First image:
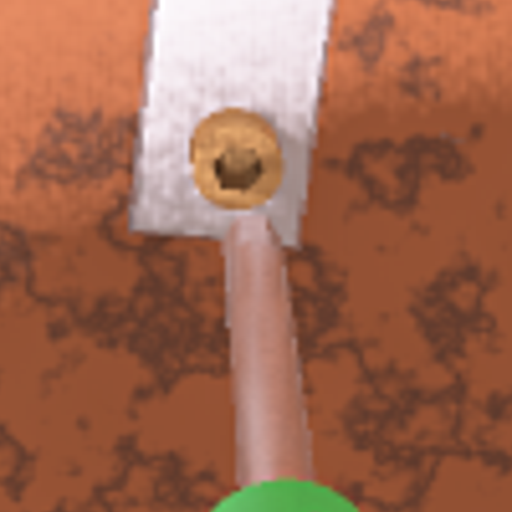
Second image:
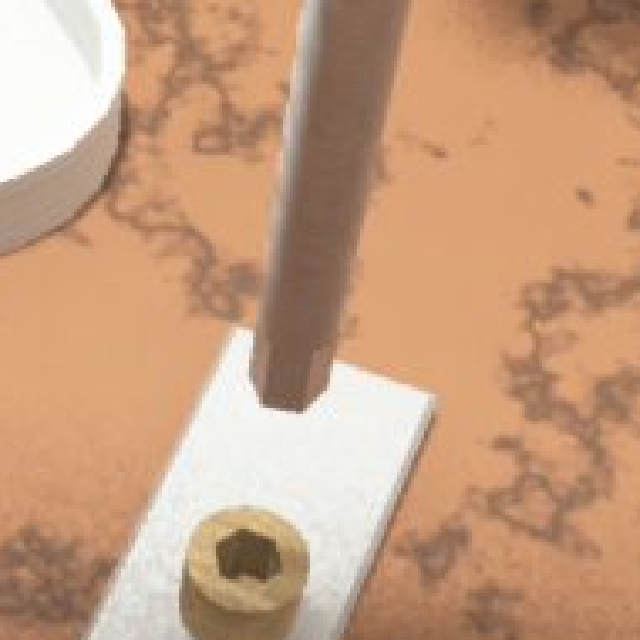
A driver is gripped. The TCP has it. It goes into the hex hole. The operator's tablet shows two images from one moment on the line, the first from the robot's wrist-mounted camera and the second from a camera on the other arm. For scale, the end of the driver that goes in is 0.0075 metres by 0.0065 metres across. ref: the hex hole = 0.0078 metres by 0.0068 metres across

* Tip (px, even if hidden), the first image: [251, 237]
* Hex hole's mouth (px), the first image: [237, 168]
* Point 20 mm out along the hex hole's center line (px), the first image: [247, 212]
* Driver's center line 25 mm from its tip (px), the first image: [260, 318]
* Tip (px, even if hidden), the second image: [287, 384]
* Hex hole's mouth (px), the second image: [247, 557]
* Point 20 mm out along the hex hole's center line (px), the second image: [273, 449]
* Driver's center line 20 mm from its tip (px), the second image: [312, 244]
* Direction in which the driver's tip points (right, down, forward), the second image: [0.02, 0.43, 0.90]
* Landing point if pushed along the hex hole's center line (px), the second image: [247, 556]
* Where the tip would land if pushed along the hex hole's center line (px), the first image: [237, 168]
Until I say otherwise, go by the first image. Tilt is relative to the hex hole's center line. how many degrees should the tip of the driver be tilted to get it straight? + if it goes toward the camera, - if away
-2°
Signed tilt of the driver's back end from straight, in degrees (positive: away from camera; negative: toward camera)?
+2°
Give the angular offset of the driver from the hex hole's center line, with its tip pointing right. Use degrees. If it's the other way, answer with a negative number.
2
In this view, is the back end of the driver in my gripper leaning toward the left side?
Yes
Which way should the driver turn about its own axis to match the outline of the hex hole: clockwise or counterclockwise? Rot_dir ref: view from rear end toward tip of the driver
Clockwise
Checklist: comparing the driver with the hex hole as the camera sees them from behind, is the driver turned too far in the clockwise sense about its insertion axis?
No
